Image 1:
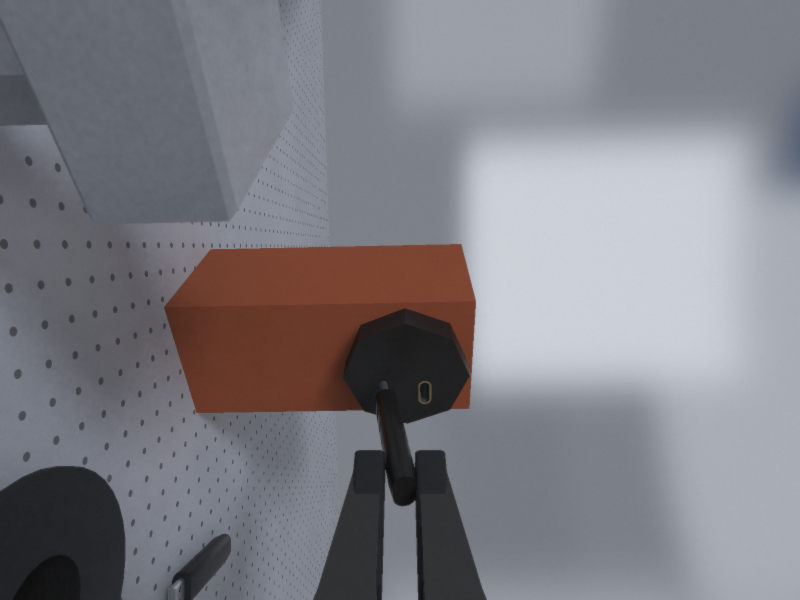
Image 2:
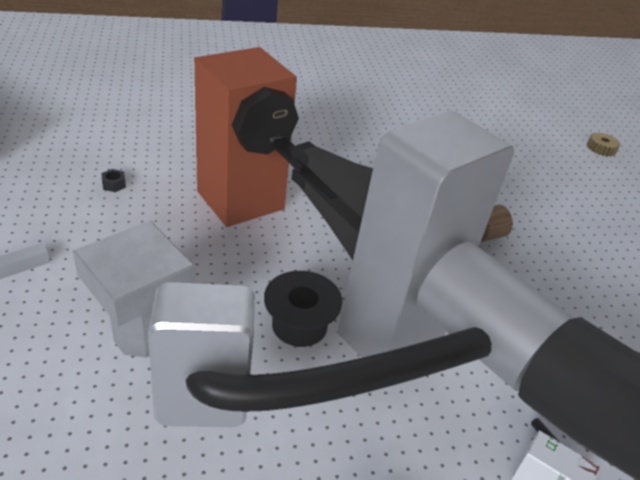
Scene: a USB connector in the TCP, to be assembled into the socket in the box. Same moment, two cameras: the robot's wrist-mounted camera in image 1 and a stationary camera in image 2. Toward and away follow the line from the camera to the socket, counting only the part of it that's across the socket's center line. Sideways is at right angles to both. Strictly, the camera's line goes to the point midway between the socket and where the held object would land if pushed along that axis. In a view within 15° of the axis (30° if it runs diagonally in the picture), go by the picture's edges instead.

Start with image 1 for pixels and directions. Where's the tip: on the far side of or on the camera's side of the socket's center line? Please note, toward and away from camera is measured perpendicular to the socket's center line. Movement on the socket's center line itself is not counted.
camera's side
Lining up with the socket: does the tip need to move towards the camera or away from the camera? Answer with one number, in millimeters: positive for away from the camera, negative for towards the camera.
5
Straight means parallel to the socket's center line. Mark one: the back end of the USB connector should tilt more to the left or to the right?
left
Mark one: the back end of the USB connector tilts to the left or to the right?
right
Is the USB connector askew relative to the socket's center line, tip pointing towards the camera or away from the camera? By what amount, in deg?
away, 7.9°
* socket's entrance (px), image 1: [424, 392]
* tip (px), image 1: [383, 391]
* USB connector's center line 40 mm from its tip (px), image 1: [400, 474]
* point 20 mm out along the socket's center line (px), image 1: [427, 435]
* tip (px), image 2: [275, 138]
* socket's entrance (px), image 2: [280, 114]
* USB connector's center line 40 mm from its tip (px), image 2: [303, 164]
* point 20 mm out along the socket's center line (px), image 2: [297, 129]
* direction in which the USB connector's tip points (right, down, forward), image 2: [-0.45, -0.50, 0.74]
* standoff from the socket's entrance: 4 mm
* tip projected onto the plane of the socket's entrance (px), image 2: [272, 135]
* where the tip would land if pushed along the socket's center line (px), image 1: [383, 382]
